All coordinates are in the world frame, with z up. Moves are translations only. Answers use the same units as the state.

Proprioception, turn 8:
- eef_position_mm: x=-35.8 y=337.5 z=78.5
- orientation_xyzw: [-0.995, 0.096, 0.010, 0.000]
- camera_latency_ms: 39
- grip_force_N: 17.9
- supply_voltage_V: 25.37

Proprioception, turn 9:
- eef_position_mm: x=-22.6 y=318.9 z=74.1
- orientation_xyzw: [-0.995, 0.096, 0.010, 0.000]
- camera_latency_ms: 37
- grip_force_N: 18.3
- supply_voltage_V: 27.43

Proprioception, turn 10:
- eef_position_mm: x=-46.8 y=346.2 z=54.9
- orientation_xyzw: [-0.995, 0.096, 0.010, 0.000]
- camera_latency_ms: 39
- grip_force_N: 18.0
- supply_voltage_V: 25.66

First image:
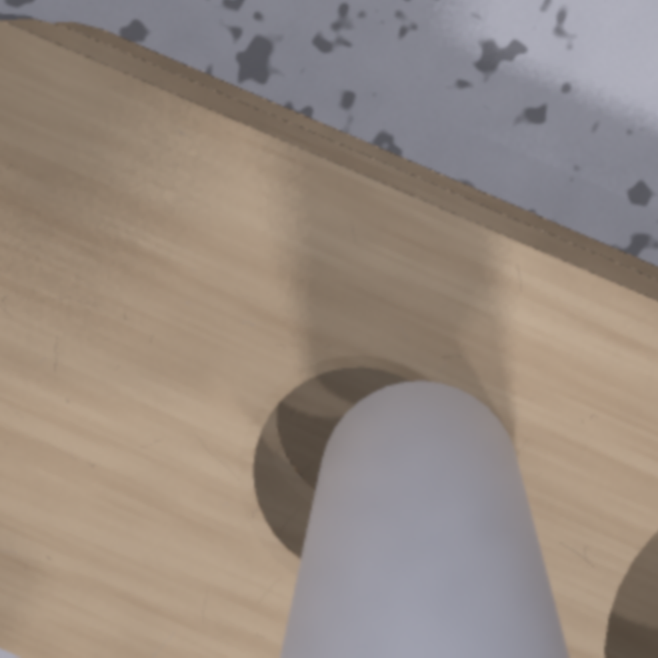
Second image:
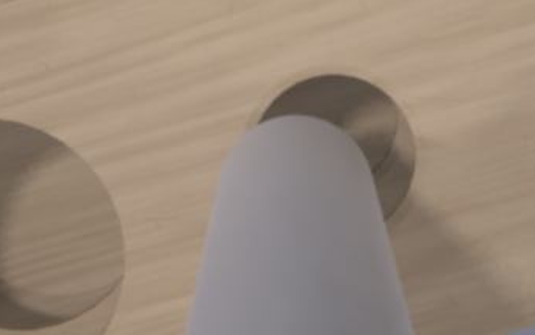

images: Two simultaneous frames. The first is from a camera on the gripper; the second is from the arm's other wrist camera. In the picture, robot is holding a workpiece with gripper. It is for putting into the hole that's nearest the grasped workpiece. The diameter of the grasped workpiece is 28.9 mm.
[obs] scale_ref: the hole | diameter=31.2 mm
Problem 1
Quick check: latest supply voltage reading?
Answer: 25.66 V
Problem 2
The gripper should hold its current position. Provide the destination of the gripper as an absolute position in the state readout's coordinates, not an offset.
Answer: x=-46.8 y=346.2 z=54.9
